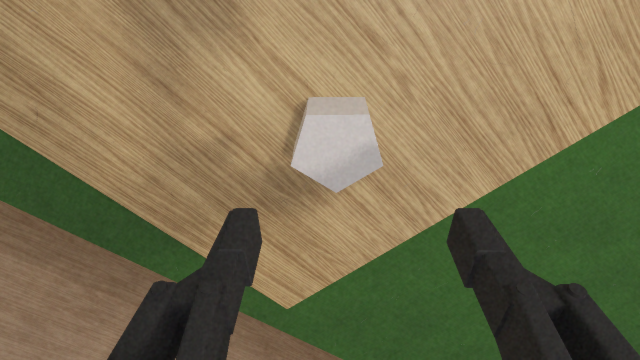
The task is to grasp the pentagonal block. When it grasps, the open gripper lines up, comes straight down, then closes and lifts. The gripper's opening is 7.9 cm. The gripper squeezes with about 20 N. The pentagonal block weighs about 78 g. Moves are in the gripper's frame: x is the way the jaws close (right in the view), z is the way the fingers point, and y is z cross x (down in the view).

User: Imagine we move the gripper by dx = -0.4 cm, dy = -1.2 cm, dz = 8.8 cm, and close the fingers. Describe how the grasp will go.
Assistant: The fingers miss it, and close on air.

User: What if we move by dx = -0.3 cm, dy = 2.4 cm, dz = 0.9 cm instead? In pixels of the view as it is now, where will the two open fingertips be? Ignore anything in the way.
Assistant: (262, 249) and (427, 250)

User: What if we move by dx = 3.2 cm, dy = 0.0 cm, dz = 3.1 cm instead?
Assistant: (335, 184) and (497, 184)
